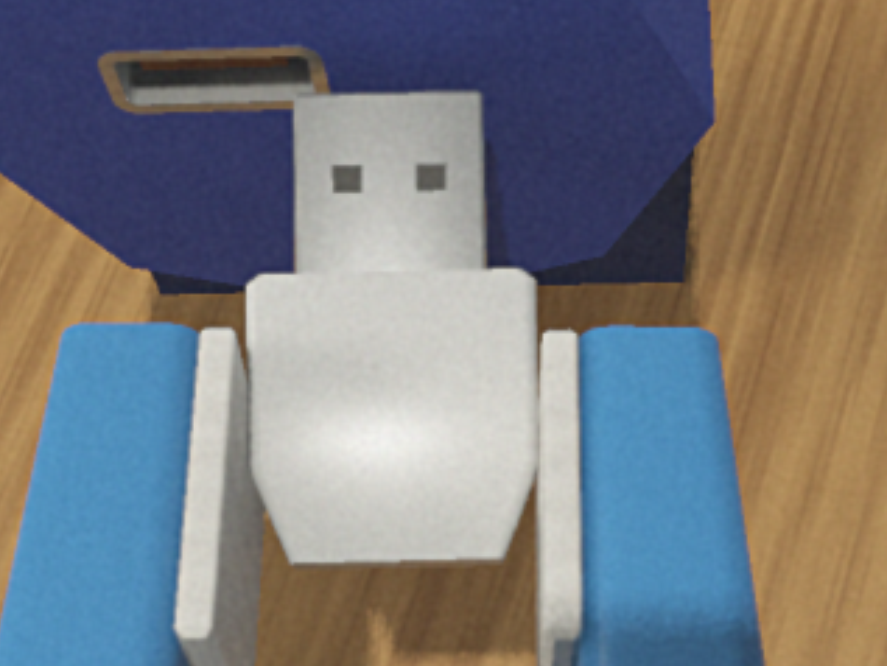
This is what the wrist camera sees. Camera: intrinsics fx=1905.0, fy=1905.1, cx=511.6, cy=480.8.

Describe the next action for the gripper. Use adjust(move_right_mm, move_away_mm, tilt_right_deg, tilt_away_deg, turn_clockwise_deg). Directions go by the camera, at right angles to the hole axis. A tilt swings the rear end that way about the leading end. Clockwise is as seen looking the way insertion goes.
adjust(-11.3, 2.0, -3, -14, -3)
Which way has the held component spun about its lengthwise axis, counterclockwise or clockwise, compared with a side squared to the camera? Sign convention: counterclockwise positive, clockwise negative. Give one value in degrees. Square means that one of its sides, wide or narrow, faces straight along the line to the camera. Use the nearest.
2
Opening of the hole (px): [215, 80]
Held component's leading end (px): [389, 102]
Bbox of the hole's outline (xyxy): [111, 55, 317, 104]
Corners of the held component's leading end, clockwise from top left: [293, 92], [482, 89], [482, 112], [299, 115]
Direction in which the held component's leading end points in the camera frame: [-0.03, -0.99, 0.13]
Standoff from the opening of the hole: 0.21 cm
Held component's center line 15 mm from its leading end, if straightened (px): [384, 310]
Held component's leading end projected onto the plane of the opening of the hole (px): [390, 75]
